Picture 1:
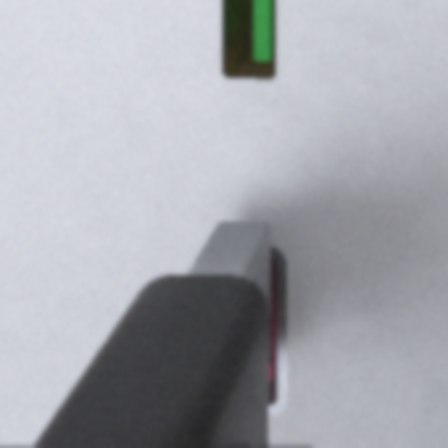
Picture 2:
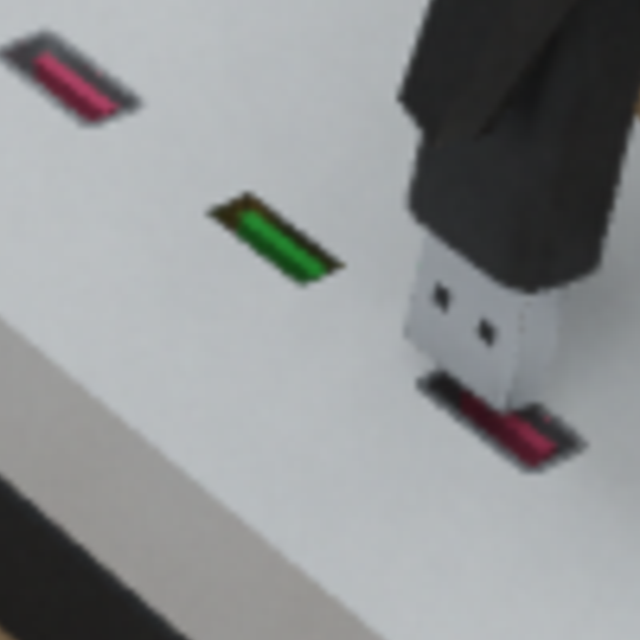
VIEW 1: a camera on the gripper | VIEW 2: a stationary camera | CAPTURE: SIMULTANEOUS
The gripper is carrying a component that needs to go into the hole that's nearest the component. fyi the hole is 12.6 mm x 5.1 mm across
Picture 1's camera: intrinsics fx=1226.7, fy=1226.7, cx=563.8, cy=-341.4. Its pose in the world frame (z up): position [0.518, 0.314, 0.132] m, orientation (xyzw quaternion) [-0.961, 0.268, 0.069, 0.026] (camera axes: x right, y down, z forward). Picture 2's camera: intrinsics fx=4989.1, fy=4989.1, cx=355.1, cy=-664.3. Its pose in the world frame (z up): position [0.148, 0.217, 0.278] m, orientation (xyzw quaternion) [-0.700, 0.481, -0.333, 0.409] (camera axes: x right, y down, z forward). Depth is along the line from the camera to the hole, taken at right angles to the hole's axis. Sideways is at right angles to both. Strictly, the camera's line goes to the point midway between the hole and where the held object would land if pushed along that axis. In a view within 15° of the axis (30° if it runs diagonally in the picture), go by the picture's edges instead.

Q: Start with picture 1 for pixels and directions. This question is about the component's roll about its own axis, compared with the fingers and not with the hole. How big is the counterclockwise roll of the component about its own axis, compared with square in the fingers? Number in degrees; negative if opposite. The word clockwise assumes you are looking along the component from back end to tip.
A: 0
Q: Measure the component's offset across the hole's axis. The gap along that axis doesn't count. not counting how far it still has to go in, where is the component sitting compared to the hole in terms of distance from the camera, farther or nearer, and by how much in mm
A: nearer, 3.3 mm
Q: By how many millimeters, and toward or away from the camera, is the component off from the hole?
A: 3.3 mm toward the camera.
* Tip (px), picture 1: (244, 291)
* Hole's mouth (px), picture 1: (249, 328)
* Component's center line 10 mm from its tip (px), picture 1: (210, 358)
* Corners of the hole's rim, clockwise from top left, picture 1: (220, 252), (277, 256), (277, 405), (220, 400)
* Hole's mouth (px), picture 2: (500, 414)
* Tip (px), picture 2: (471, 369)
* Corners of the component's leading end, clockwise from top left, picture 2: (400, 337), (441, 323), (542, 402), (501, 417)
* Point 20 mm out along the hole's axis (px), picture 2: (523, 205)
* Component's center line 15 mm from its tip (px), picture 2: (508, 206)
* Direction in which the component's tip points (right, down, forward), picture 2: [-0.18, 0.92, 0.35]
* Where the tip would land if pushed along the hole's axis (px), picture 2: (469, 386)
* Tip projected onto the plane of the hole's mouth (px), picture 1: (252, 282)
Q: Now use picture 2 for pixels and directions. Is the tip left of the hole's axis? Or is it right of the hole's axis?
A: Left
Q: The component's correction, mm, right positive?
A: 2.7 mm
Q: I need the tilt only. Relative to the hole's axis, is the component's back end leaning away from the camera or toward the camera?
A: Away
